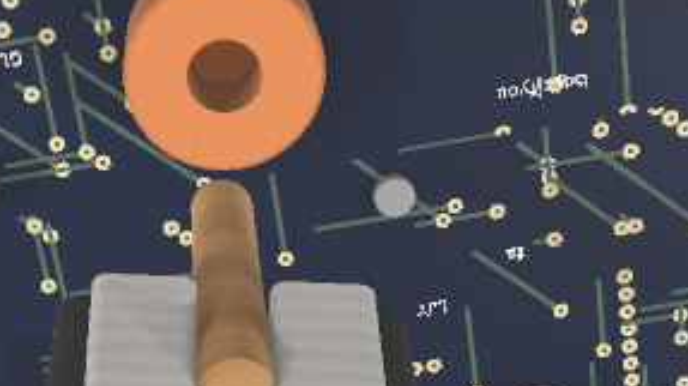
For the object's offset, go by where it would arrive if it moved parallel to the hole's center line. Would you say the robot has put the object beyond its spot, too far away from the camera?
Yes
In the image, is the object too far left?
Yes
